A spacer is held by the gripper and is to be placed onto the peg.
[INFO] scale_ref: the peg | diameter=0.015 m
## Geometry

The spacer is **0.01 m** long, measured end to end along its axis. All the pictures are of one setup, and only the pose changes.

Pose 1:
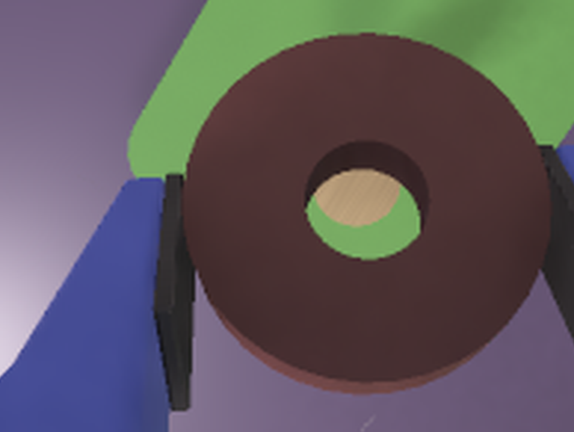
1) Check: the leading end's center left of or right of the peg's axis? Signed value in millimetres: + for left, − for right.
0.0
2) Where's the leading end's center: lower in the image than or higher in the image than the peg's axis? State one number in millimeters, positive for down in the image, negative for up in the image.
-1.6

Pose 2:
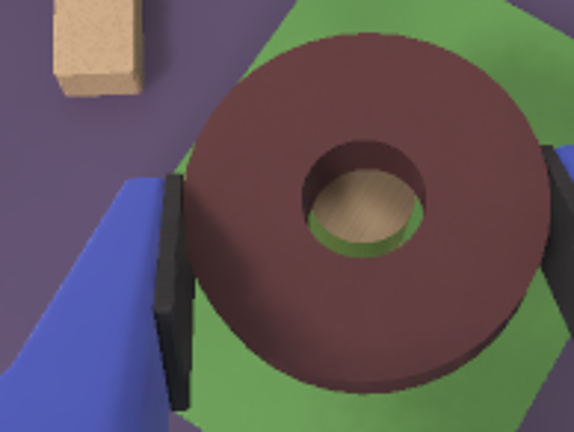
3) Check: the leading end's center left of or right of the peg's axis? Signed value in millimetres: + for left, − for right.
-1.4
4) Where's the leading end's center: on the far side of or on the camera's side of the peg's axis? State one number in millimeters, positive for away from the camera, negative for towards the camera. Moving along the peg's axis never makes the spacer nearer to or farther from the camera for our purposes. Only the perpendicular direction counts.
-5.3

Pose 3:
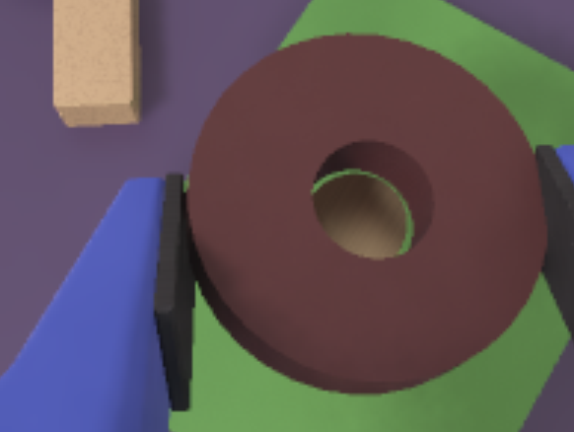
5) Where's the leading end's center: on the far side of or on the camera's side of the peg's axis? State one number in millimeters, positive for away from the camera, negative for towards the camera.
-3.0

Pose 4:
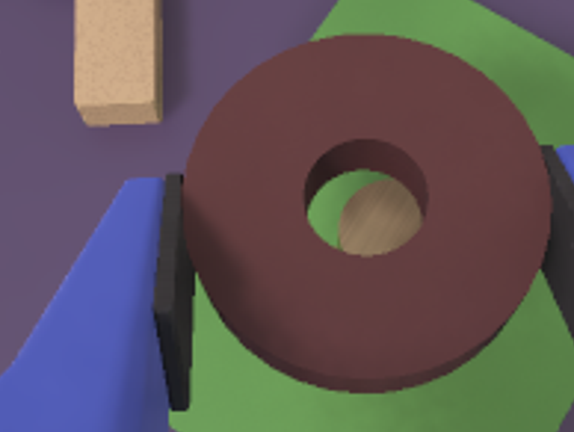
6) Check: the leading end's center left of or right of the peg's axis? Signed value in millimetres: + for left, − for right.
4.0
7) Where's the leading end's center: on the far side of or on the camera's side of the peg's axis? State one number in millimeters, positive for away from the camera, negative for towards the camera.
-1.3

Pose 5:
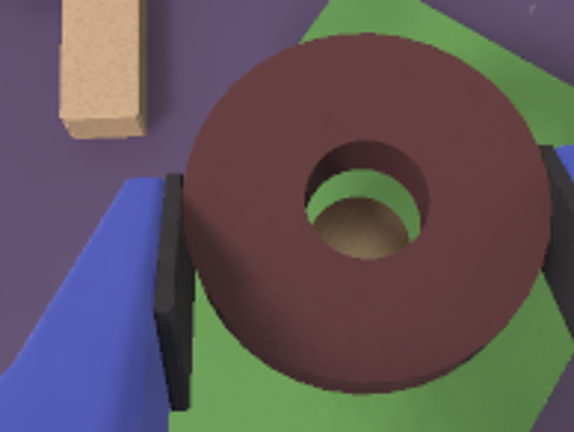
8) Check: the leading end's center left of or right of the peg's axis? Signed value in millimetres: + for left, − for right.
0.0
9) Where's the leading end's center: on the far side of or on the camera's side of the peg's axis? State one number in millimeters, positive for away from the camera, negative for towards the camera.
0.0

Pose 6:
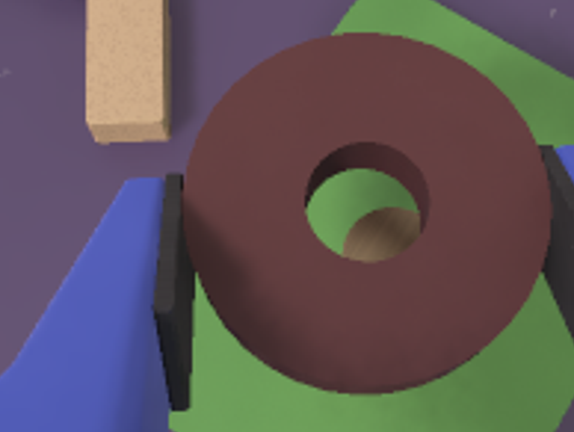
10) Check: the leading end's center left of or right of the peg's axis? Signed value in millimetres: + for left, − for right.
5.3

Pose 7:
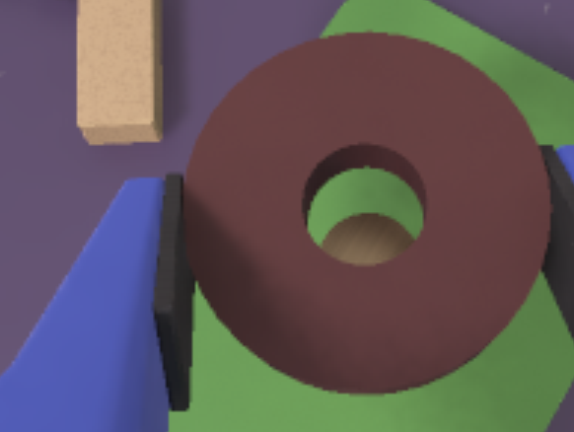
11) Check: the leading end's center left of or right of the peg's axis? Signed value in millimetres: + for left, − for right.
1.3
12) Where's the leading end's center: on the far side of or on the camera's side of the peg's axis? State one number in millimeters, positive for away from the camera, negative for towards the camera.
2.0

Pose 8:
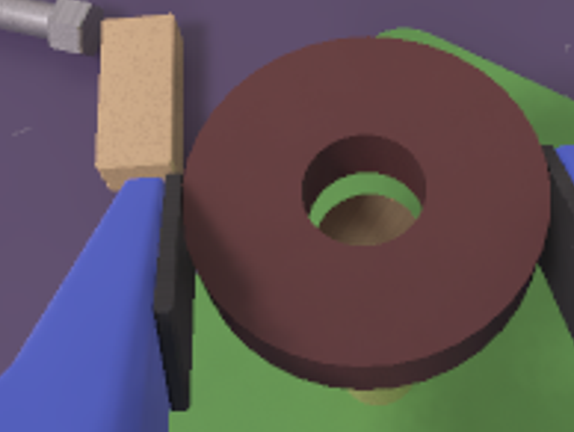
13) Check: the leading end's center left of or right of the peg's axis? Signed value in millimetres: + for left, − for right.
0.1
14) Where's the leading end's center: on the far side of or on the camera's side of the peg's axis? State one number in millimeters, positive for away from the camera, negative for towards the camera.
0.0
